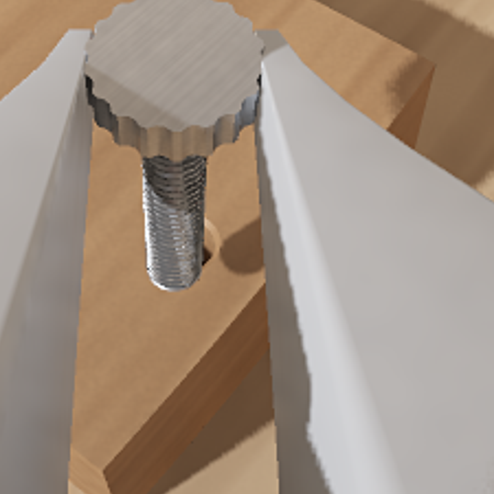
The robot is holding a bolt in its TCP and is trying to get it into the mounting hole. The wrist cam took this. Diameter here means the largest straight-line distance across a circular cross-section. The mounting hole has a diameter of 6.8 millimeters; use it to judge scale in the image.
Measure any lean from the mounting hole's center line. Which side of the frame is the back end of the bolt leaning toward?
Right
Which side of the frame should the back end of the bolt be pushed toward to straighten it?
Left
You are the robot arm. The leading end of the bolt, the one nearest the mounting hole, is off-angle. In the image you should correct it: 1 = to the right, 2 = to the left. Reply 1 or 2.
1
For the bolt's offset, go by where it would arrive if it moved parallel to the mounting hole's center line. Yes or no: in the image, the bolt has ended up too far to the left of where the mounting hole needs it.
Yes
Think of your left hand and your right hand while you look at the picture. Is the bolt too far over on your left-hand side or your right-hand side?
It's too far over on the left-hand side.
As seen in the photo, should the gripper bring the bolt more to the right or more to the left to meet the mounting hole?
It should bring it more to the right.
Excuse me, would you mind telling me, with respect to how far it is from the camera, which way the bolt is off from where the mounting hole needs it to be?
Too near the camera
